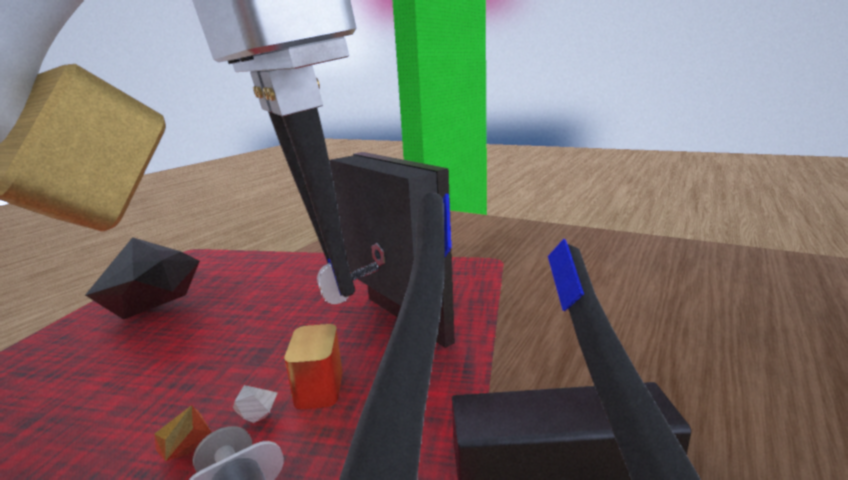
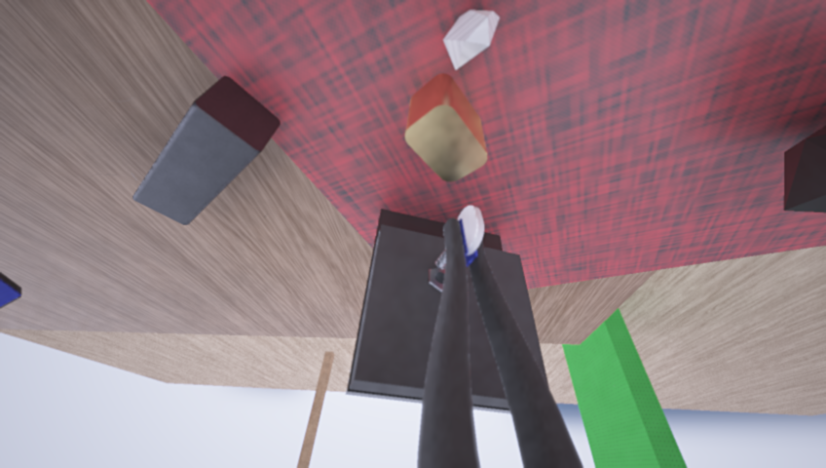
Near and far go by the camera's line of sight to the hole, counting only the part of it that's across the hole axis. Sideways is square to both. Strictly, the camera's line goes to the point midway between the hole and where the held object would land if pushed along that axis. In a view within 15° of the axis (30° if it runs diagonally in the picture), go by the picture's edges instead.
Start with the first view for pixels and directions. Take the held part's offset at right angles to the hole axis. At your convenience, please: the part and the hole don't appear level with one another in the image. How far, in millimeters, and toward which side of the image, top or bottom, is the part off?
Toward the bottom, 6 mm

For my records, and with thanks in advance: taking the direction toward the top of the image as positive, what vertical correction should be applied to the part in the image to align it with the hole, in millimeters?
+6 mm

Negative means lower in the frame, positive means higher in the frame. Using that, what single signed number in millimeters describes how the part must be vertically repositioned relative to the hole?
+6 mm

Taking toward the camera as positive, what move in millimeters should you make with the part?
1 mm

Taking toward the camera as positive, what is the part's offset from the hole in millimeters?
-1 mm

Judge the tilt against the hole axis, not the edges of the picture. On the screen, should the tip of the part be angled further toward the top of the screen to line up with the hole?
No

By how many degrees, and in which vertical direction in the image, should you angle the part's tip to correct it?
4° down

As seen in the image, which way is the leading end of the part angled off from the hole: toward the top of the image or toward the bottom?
top

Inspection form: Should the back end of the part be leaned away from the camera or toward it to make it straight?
The back end should be leaned 12° toward the camera.

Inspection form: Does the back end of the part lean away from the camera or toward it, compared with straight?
The back end leans 12° away from the camera.

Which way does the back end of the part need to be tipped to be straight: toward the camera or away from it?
The back end needs to be tipped toward the camera.
